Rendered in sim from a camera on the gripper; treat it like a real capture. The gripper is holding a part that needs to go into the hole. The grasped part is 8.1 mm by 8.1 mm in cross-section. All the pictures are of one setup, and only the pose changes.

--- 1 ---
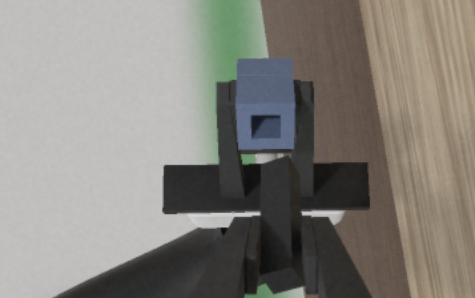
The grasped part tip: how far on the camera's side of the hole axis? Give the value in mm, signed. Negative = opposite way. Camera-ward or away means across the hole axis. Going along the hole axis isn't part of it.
+2.6
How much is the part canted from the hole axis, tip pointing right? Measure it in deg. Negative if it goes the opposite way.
+0.9
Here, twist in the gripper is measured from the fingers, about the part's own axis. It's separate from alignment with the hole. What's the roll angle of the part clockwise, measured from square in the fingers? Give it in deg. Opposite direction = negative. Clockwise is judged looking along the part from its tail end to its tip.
-23.3

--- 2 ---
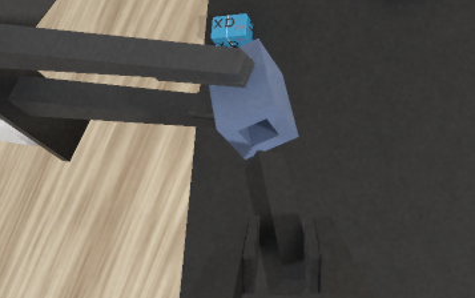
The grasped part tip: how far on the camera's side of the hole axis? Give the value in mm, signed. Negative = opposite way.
+1.5
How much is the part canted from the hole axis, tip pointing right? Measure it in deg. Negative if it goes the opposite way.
+0.1
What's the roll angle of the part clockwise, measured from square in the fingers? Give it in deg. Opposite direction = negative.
+28.1

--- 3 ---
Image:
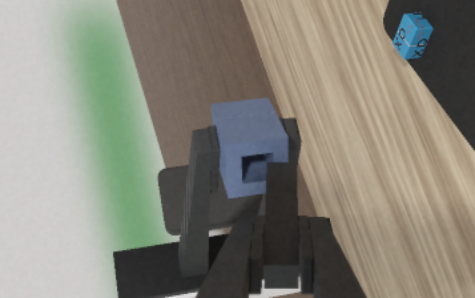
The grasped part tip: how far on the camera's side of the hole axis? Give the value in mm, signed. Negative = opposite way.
-2.7
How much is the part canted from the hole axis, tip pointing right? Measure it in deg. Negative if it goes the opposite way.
+15.3
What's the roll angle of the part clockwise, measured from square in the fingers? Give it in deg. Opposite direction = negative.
0.0

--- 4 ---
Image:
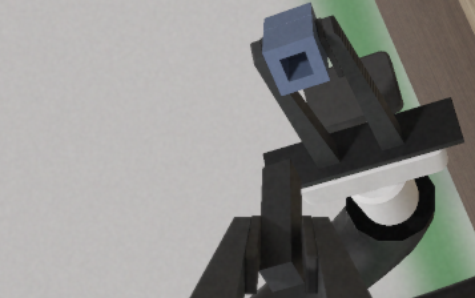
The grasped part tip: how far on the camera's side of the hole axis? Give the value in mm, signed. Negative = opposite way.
-5.3
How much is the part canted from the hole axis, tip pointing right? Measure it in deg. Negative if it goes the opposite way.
0.0
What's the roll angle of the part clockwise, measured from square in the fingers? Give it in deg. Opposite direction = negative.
-23.2
